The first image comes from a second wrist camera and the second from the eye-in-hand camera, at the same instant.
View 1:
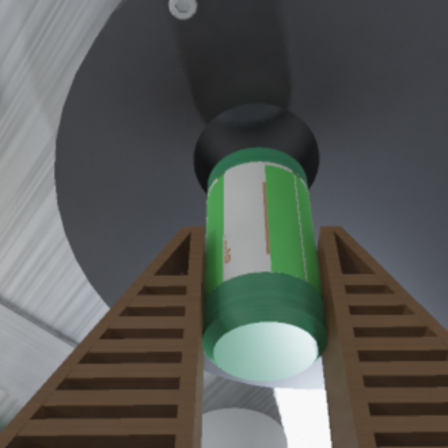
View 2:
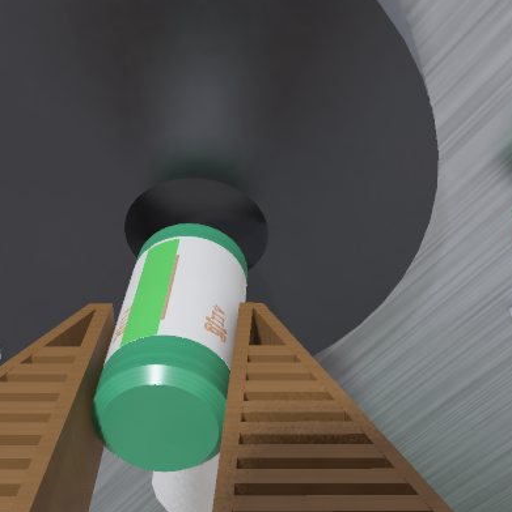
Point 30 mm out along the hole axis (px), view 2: [182, 346]

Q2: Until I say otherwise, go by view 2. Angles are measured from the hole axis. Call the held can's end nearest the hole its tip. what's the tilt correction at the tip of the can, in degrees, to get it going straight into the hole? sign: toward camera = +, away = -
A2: +11°
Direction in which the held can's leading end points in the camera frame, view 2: [0.01, -0.46, 0.89]

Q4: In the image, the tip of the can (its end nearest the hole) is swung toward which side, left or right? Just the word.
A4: right
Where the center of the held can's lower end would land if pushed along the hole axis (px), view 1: [256, 161]
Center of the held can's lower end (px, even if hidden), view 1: [257, 180]
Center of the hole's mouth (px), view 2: [196, 233]
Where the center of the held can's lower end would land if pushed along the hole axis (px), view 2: [197, 234]
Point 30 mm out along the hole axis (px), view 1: [260, 234]
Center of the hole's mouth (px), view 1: [256, 162]
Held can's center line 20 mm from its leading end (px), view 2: [180, 327]
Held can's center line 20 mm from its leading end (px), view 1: [260, 245]
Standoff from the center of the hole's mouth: 9.1 mm
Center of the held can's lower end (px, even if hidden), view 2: [193, 265]
